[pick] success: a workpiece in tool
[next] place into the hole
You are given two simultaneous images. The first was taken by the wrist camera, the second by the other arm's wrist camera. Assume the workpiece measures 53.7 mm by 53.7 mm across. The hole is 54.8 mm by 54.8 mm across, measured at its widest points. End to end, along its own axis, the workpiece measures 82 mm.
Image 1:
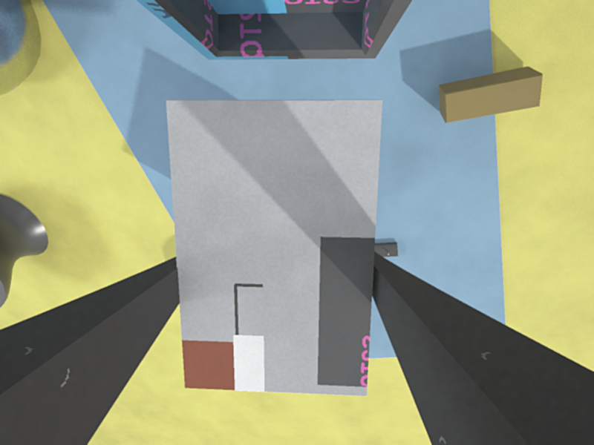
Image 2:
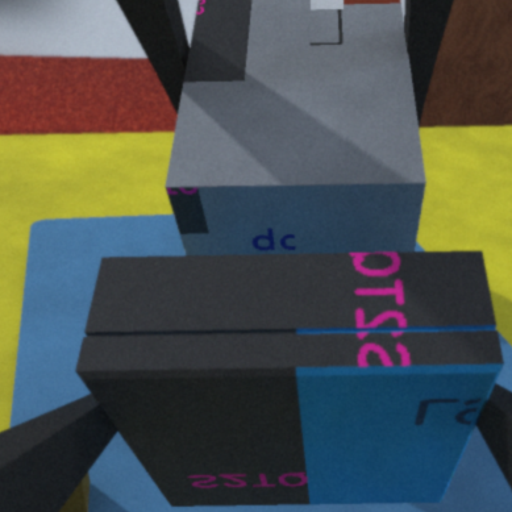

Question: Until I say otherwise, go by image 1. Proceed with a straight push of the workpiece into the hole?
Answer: Yes. It's lined up and straight, so push it straight in.

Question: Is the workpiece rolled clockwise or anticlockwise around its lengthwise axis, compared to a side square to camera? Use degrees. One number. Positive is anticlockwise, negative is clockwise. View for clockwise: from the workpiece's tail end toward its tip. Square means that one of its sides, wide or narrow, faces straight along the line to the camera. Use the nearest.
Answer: 5

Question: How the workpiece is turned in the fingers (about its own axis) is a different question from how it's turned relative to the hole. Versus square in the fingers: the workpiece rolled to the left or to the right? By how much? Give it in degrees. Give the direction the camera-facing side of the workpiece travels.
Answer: 3° left
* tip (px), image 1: (282, 111)
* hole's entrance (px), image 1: (282, 32)
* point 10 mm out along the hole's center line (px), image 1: (282, 66)
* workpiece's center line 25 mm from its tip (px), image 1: (282, 188)
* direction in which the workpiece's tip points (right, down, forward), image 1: [0.01, -0.98, -0.20]
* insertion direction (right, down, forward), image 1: [0.01, -0.98, -0.20]
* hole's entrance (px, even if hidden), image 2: (300, 351)
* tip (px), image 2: (301, 266)
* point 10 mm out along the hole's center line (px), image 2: (300, 314)
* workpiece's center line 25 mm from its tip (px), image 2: (302, 192)
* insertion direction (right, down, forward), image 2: [0.01, 0.84, -0.55]
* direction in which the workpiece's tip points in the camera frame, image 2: [0.01, 0.84, -0.55]
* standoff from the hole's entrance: 24 mm
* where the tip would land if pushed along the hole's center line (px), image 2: (300, 350)
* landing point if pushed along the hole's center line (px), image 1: (282, 31)
